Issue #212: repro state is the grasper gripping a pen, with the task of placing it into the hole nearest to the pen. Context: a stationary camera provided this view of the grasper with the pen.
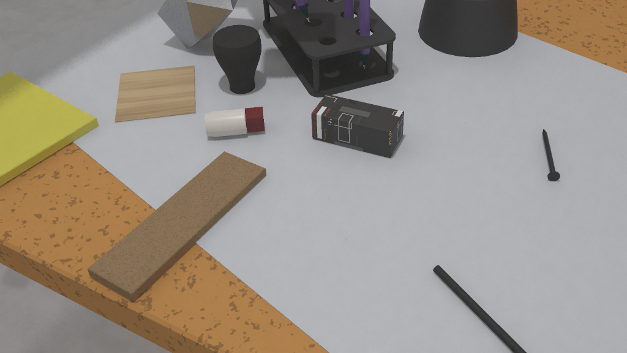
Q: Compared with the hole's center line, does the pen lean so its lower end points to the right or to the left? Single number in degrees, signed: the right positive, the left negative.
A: 18

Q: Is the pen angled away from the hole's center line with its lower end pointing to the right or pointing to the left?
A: Right

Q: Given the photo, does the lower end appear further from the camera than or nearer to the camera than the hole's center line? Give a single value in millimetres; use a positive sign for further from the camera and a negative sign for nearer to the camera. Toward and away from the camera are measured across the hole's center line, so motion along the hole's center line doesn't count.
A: -0.1

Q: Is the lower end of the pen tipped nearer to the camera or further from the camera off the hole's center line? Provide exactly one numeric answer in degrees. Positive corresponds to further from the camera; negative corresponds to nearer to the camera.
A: -11

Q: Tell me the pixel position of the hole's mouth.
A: (313, 21)

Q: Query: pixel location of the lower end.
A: (309, 21)

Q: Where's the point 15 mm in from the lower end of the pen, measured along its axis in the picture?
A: (302, 4)

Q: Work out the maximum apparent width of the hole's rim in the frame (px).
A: 17 px

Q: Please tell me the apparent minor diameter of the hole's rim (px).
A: 8 px

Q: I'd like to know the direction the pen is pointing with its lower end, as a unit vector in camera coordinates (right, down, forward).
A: [0.34, 0.81, 0.48]

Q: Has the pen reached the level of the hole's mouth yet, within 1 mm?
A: Yes

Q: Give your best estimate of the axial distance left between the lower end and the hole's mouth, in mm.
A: 0.3 mm

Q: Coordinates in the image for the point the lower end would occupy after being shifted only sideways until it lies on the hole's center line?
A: (313, 21)

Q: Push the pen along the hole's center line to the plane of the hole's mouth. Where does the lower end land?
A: (309, 22)

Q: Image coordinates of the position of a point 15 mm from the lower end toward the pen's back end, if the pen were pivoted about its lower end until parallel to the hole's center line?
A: (308, 4)

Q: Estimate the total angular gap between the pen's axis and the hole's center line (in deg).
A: 21°
